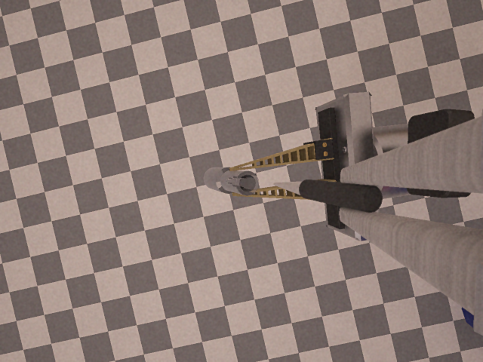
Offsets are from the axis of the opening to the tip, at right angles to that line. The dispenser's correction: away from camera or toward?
Toward the camera.
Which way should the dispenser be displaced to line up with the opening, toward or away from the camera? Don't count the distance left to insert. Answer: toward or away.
toward
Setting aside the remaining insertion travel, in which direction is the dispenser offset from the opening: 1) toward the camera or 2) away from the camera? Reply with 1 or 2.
2
